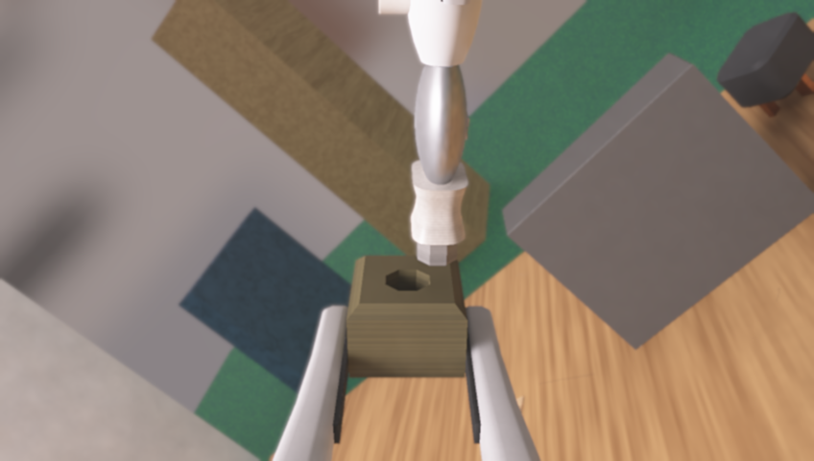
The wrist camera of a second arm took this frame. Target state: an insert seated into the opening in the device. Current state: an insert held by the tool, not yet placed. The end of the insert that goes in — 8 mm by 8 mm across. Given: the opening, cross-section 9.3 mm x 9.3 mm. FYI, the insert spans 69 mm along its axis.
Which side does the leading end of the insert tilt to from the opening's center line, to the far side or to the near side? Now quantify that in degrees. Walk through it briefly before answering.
If it were straight, the insert would be seen about 63° from end-on
It's seen about 60° from end-on
Its rear end leans 63 - 60 = 3° to the near side, so its leading end points to the far side
=> far side, 3°
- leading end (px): (436, 255)
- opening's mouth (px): (407, 279)
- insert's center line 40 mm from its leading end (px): (442, 60)
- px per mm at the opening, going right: 4.8
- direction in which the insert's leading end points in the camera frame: [0.00, 0.88, 0.47]
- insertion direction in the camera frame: [0.00, 0.91, 0.41]
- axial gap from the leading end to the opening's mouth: 5.8 mm
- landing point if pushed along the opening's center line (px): (436, 280)
